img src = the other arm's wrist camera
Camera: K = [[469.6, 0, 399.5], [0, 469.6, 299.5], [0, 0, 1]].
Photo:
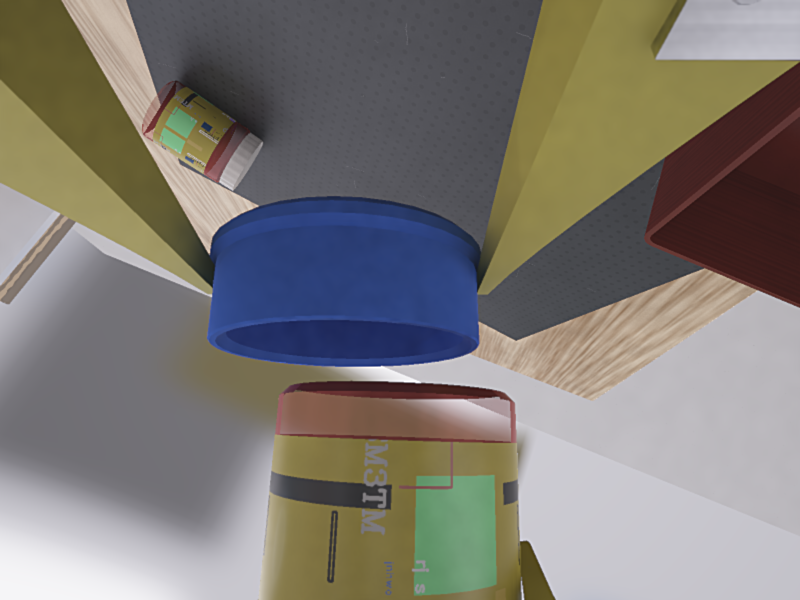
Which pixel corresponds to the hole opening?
[347, 349]
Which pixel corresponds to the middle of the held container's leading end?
[397, 392]
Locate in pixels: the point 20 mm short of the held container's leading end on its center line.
[394, 486]
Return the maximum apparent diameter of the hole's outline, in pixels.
238 px
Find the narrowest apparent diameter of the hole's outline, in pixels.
43 px
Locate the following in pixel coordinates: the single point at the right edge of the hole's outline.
[461, 350]
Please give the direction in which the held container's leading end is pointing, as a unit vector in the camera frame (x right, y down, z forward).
[0.03, -0.96, 0.27]
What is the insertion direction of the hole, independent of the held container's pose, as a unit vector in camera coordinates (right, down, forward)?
[0.00, -0.96, 0.28]
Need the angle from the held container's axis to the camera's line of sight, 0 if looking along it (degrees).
86°
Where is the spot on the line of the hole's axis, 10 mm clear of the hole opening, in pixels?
[345, 391]
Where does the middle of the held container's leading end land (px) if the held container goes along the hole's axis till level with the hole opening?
[397, 346]
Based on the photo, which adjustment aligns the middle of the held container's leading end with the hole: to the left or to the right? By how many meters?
Left, 0.0119 m
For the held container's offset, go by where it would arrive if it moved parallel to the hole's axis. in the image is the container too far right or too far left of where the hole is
too far right
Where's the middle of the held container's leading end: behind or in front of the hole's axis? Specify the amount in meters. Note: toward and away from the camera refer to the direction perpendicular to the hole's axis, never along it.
In front, 0.0037 m
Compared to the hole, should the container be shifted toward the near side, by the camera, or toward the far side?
Toward the far side, 3.7 mm.
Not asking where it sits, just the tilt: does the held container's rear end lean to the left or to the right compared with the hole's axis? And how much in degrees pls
Left, 2°
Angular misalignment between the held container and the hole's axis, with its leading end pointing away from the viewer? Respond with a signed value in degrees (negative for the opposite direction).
-1
